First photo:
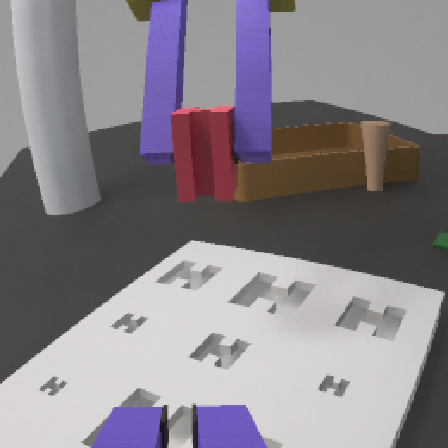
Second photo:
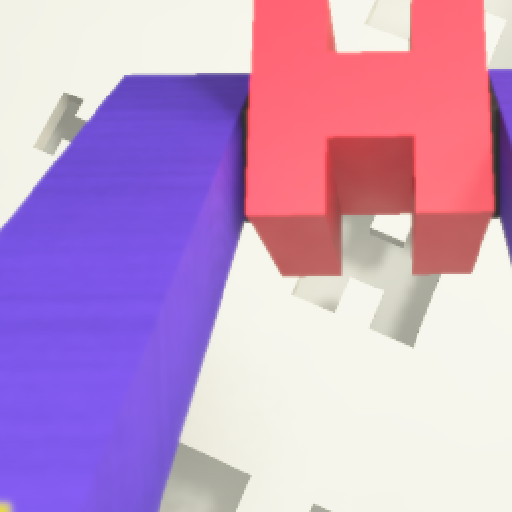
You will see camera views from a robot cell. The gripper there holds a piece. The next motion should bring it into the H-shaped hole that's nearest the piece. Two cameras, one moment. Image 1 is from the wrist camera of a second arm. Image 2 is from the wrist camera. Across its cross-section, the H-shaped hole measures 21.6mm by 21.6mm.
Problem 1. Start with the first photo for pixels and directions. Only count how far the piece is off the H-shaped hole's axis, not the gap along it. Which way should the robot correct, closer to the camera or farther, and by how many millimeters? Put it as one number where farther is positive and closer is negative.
-4.6 mm

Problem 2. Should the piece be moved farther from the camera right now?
No

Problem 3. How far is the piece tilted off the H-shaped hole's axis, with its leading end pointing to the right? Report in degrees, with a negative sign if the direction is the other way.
-3

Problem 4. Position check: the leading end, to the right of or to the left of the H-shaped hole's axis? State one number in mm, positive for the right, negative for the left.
3.4

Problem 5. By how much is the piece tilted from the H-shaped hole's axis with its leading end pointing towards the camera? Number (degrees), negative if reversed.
1

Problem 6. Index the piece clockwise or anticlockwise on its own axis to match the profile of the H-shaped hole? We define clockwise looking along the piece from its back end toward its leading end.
Clockwise

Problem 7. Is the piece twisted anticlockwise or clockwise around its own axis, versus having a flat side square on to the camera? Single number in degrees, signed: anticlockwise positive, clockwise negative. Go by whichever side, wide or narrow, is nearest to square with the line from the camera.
-10
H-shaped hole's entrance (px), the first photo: (219, 350)
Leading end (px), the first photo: (209, 193)
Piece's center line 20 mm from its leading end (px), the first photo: (206, 143)
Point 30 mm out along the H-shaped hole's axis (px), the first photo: (213, 294)
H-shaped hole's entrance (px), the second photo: (377, 259)
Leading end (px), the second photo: (375, 180)
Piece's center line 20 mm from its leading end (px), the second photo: (372, 133)
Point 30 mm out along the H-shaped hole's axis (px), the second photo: (383, 219)
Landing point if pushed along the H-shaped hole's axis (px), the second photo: (363, 291)
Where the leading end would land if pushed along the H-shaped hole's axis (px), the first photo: (226, 343)

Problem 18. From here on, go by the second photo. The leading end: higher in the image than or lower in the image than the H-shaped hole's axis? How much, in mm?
5.2 mm lower

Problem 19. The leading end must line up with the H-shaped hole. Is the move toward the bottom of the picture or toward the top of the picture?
Up
